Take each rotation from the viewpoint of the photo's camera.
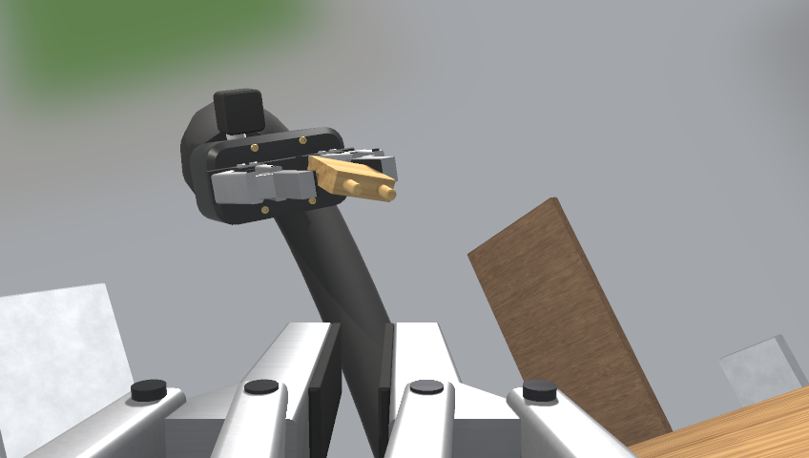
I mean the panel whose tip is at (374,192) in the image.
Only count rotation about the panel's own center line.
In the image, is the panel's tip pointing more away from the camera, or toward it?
toward

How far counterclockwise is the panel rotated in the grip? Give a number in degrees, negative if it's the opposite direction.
-18
